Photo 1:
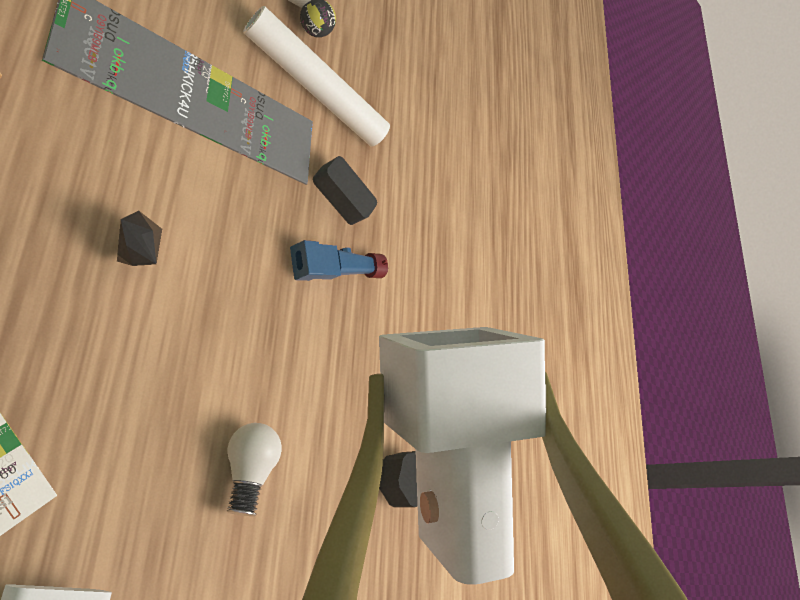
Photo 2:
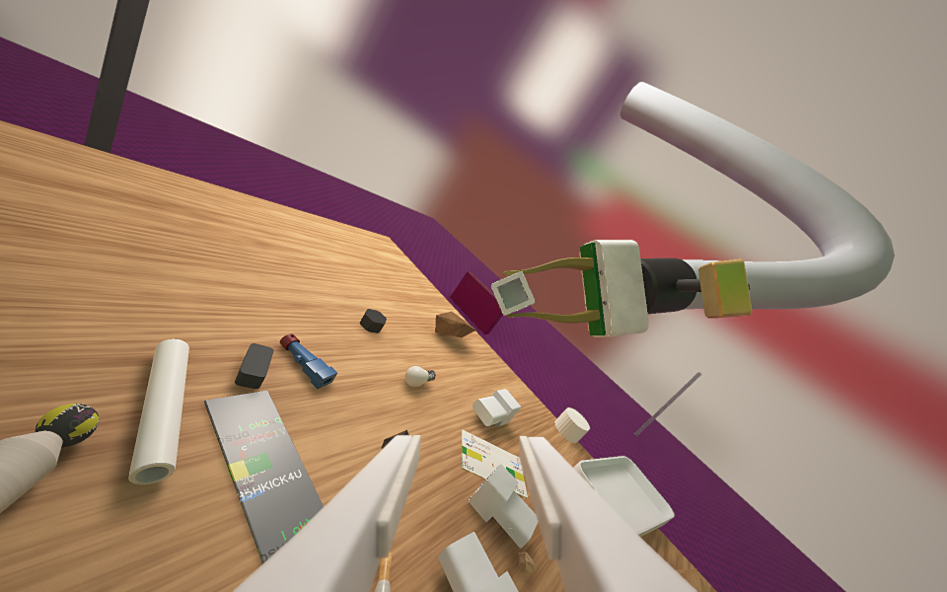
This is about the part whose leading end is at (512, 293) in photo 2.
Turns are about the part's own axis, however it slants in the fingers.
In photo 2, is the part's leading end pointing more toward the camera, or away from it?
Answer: toward

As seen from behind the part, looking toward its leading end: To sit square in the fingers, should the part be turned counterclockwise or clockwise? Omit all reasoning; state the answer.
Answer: counterclockwise

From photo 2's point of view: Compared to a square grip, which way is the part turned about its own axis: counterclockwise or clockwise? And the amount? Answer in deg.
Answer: counterclockwise, 18°

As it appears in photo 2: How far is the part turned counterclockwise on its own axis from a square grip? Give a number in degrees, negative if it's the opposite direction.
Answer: 18
